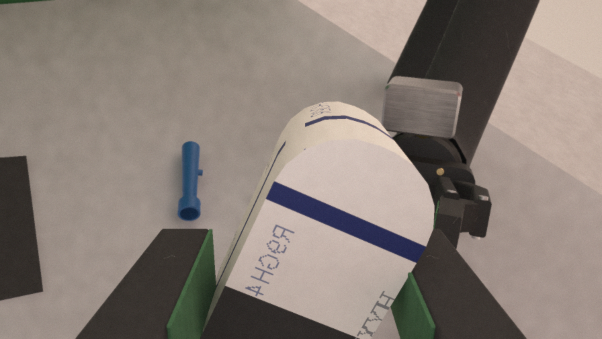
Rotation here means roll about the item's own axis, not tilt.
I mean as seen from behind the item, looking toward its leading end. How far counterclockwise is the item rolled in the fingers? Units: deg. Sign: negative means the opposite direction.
-25

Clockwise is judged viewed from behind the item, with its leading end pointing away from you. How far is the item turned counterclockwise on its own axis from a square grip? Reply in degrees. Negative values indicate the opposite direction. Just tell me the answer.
-25
